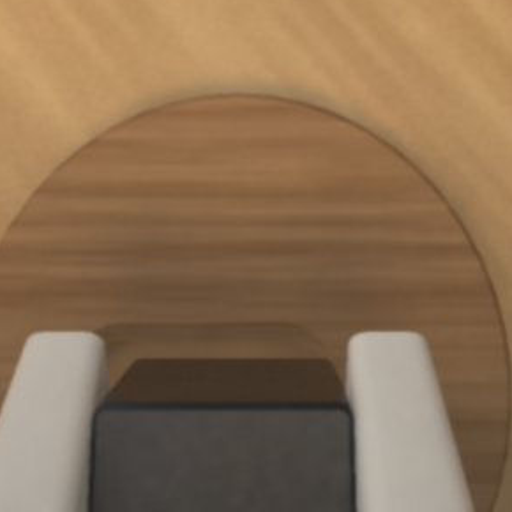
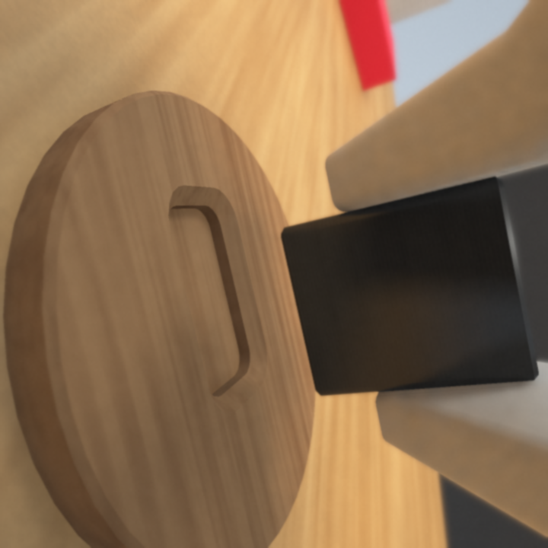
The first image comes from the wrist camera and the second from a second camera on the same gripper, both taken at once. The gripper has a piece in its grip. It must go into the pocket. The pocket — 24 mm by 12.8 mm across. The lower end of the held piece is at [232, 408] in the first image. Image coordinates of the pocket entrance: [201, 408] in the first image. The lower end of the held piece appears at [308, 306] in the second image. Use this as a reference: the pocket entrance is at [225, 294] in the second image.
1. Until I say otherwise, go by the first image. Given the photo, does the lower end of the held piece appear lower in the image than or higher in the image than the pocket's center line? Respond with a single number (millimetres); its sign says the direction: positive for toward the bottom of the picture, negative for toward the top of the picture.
-1.8

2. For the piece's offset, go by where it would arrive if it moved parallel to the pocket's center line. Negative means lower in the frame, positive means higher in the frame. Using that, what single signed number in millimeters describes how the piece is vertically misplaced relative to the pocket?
+1.8 mm

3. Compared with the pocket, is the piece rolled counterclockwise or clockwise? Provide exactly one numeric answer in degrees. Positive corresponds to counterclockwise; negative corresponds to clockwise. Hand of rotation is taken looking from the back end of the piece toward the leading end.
0
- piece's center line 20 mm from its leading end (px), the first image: [223, 460]
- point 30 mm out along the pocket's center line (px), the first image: [178, 486]
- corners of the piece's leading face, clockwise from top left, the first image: [135, 362], [330, 362], [332, 456], [131, 455]
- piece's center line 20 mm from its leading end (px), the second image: [484, 278]
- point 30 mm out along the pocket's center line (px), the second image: [479, 247]
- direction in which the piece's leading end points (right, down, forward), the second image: [-0.91, 0.18, 0.38]
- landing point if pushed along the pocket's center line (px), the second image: [237, 317]
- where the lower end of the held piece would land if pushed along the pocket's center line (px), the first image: [235, 389]

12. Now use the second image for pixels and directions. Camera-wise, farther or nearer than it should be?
Farther

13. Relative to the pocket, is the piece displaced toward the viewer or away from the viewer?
Away from the viewer
